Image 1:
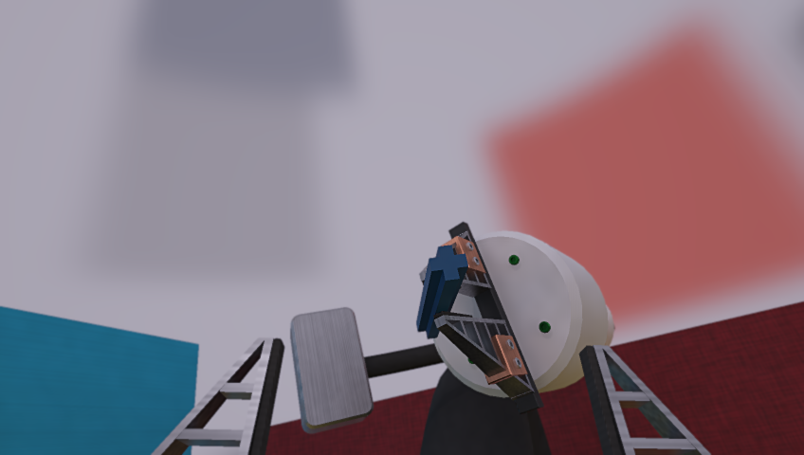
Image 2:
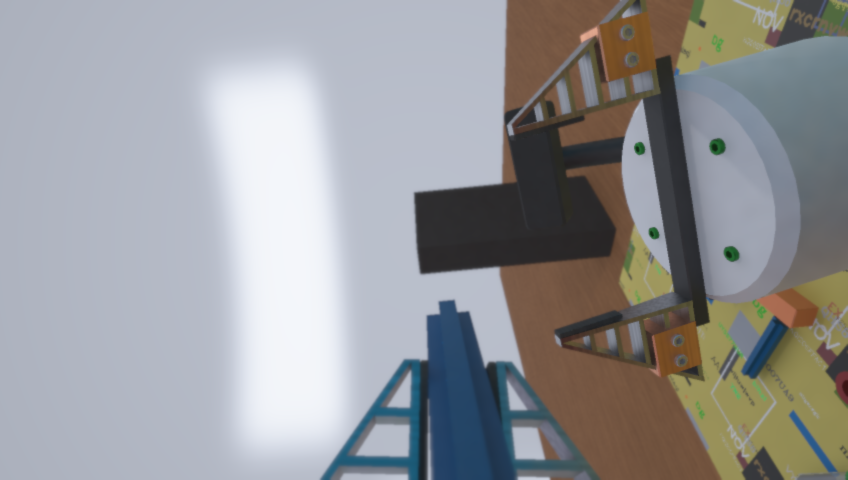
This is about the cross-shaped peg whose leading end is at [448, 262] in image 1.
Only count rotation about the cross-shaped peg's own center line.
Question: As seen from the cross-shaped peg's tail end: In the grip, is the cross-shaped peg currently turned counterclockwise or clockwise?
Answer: Counterclockwise
